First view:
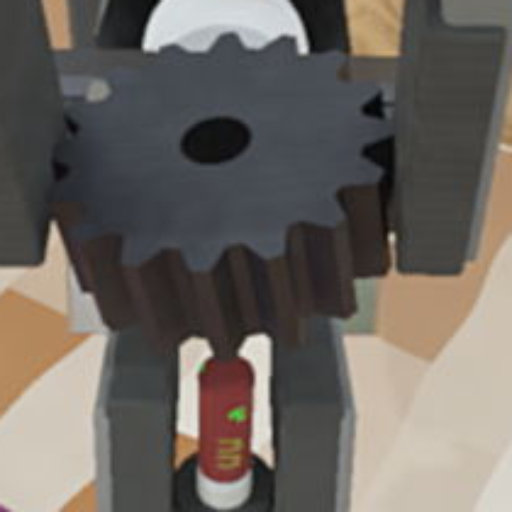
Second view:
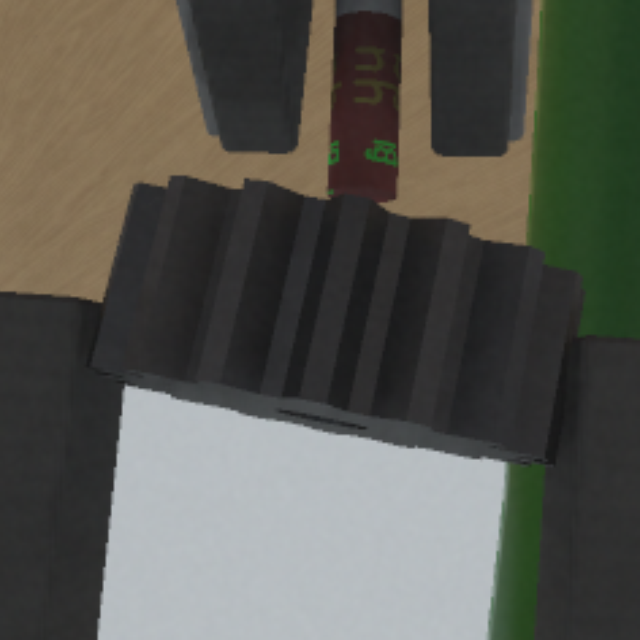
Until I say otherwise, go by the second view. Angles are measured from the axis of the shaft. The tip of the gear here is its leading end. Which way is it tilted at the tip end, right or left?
right

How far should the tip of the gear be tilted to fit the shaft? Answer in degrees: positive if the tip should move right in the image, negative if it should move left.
-10°

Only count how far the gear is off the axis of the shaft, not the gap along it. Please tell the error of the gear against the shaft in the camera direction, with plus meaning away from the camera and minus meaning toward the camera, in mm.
-16 mm

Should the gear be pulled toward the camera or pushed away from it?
pushed

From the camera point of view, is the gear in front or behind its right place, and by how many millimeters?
In front, 16 mm
